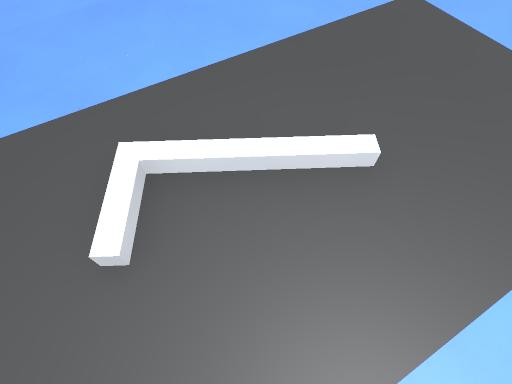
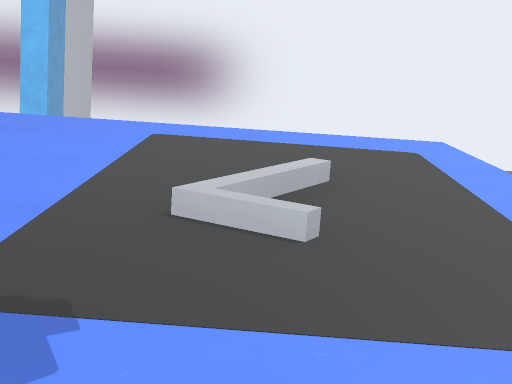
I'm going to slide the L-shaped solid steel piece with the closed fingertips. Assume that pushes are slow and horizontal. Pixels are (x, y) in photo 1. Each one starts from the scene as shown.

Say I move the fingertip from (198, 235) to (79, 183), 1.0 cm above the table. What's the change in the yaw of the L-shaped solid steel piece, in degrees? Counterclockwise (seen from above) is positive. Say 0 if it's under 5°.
-24

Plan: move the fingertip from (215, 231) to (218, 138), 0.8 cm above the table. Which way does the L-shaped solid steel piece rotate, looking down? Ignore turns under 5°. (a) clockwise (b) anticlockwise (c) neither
c

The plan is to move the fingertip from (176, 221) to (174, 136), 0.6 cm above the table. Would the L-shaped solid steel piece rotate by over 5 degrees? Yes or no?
Yes

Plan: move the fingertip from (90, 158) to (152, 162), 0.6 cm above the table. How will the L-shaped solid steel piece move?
It slides along with almost no turn.

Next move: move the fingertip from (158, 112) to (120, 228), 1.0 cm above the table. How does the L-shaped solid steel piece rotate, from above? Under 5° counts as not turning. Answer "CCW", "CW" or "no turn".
CCW

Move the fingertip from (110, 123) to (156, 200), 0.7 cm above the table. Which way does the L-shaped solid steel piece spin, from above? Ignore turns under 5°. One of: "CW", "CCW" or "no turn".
CCW

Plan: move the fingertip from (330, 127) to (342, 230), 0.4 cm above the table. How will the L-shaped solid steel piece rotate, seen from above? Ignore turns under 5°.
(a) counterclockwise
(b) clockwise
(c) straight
b

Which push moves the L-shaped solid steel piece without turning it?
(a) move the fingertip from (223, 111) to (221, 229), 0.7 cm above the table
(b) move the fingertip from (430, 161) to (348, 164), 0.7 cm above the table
(b)

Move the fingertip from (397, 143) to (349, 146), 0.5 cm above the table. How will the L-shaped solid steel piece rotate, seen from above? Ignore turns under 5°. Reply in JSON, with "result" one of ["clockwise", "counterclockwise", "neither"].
{"result": "neither"}

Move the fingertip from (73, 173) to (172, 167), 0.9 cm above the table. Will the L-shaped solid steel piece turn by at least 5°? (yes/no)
no
